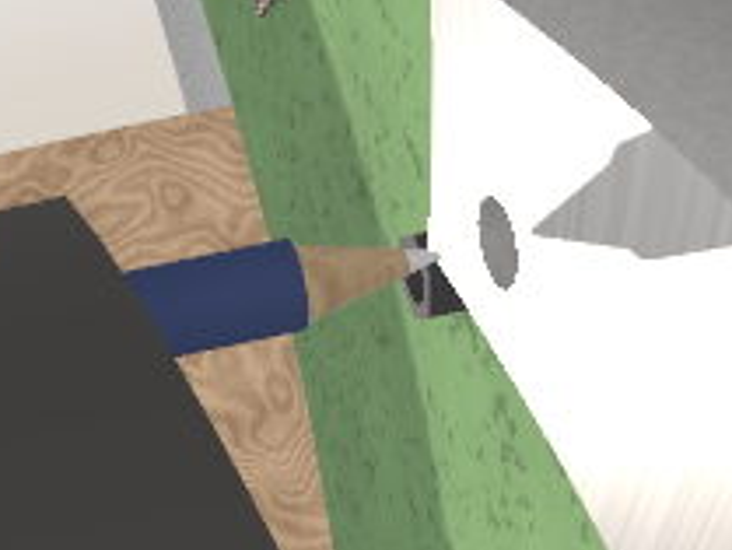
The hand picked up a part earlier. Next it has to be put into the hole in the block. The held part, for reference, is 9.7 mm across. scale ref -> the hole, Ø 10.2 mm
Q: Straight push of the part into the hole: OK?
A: Yes. It's lined up and straight, so push it straight in.

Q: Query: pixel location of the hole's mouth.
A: (497, 242)

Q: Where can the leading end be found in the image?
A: (439, 254)

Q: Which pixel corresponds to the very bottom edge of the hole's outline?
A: (506, 290)

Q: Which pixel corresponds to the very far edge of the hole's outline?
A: (479, 246)

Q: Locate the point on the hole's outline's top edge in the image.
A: (486, 195)

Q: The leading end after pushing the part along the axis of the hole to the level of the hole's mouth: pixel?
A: (496, 242)

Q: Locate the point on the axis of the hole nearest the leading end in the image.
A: (439, 255)
